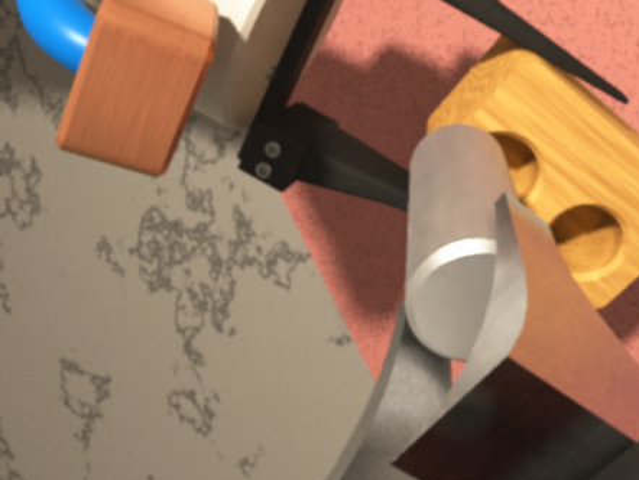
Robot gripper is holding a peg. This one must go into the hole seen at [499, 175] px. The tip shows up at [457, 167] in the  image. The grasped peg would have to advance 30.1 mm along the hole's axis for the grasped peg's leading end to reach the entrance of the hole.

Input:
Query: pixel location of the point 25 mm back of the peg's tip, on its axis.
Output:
[463, 207]
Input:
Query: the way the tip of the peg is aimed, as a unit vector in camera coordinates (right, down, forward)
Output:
[-0.06, -0.39, 0.92]
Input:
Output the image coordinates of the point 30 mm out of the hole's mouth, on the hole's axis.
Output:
[507, 219]
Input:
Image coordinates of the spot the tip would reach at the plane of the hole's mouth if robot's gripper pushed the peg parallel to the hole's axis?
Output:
[456, 128]
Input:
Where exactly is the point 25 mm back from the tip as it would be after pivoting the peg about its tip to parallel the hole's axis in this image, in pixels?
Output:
[460, 210]
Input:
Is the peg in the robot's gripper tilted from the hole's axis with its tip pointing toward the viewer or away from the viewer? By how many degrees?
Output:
Away, 1.1 degrees
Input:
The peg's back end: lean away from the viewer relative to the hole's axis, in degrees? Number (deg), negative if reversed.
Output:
-1.1
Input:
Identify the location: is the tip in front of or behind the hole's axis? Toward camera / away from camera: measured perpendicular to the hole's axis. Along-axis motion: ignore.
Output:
In front
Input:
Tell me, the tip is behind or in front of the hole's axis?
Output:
In front
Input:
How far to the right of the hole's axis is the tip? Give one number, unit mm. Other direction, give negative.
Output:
-11.4
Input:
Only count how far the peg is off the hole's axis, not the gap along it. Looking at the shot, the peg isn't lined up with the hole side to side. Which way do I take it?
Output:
Right
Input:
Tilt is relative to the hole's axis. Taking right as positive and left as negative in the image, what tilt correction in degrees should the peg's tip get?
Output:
2.1°
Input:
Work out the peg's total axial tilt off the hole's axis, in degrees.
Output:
2.4 degrees
